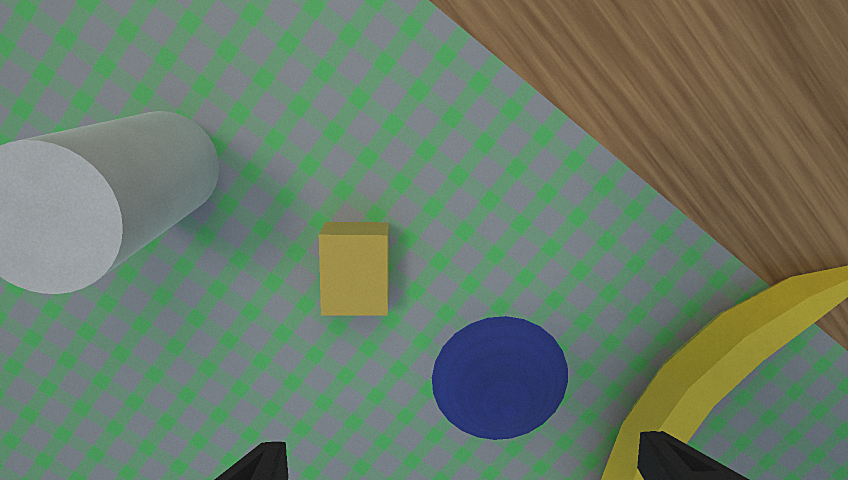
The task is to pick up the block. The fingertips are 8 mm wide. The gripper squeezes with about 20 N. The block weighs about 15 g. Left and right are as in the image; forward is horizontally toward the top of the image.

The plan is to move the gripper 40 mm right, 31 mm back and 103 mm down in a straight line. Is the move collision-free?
Yes.
